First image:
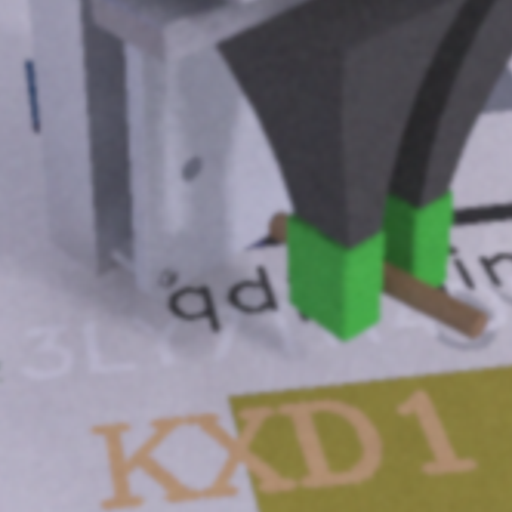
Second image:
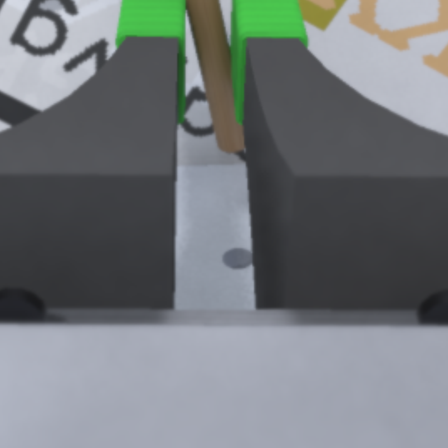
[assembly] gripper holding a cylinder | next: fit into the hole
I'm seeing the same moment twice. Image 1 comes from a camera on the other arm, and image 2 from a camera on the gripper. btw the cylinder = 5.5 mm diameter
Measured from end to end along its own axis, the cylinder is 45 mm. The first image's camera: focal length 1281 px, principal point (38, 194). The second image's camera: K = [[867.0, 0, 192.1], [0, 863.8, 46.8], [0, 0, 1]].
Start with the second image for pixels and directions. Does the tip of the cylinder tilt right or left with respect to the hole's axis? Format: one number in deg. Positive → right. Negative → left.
9
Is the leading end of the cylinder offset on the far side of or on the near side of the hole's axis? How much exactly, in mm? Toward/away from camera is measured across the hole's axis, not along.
Far side, 0.6 mm
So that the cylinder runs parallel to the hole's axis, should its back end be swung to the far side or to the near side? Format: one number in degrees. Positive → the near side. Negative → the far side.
3
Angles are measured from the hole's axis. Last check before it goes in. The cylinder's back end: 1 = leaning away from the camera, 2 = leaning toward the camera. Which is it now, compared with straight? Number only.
1
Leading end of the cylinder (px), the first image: (273, 221)
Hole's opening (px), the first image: (191, 169)
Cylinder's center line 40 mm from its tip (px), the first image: (457, 315)
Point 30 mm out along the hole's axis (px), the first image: (298, 233)
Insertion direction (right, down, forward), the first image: [-0.61, -0.43, 0.67]
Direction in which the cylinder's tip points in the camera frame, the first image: [-0.72, -0.41, 0.56]
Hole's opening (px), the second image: (238, 258)
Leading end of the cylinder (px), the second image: (234, 146)
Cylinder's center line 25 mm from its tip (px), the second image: (204, 12)
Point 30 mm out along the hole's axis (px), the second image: (232, 116)
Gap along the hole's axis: 23.7 mm
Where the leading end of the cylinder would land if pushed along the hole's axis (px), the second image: (238, 256)
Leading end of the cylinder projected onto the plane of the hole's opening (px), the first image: (191, 171)
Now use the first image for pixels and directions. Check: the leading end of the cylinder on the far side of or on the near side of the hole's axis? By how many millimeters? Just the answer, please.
Far side, 0.3 mm
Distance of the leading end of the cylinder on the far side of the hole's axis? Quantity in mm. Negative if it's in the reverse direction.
0.3
